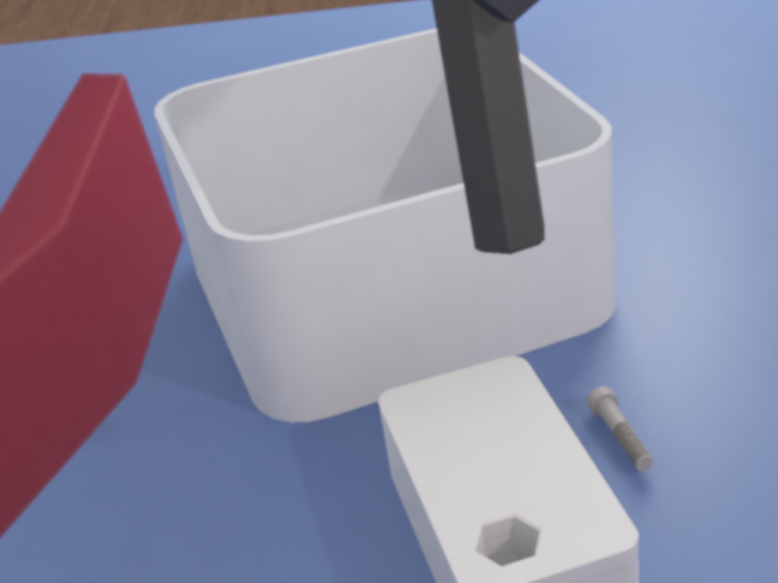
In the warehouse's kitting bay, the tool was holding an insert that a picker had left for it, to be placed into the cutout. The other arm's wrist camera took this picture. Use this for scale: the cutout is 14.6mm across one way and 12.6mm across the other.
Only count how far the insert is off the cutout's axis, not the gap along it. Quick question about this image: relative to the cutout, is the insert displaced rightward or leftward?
It's displaced rightward.
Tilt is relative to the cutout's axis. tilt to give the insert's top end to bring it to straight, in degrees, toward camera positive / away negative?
+12°
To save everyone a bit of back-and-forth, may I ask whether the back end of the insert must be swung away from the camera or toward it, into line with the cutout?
Toward
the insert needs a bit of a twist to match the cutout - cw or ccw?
cw
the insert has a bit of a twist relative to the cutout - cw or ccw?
ccw
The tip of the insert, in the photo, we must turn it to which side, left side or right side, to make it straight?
left
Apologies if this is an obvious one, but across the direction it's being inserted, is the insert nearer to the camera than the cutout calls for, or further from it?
further
